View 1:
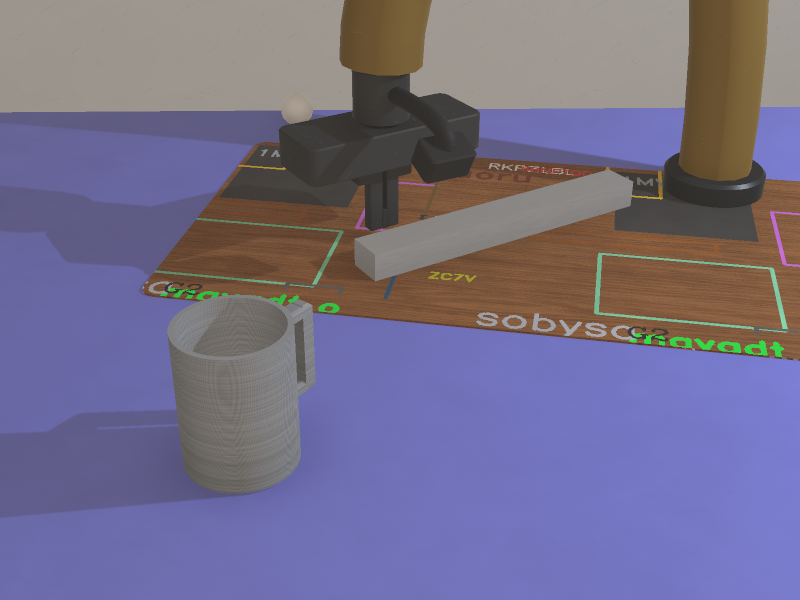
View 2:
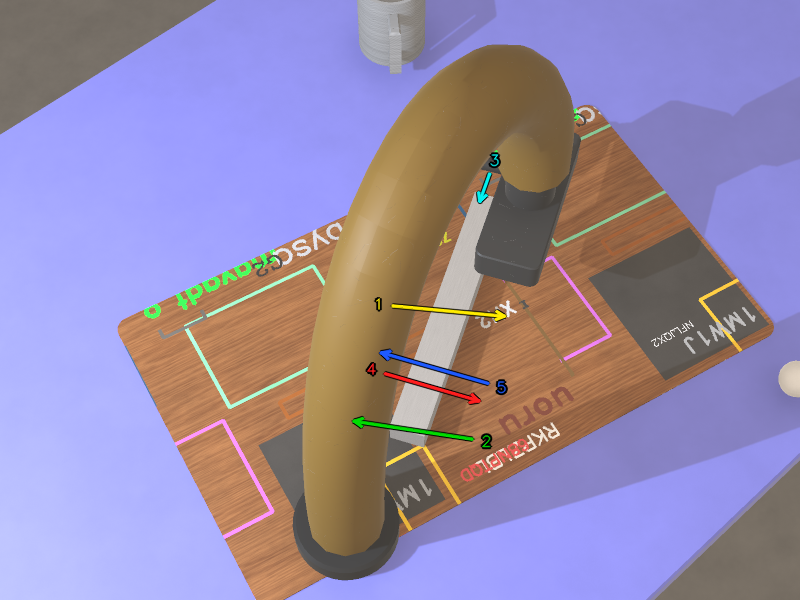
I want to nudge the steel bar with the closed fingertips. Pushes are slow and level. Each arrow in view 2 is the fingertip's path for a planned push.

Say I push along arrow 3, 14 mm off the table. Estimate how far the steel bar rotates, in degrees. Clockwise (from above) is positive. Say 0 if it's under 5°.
0

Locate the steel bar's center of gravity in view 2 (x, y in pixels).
(450, 313)
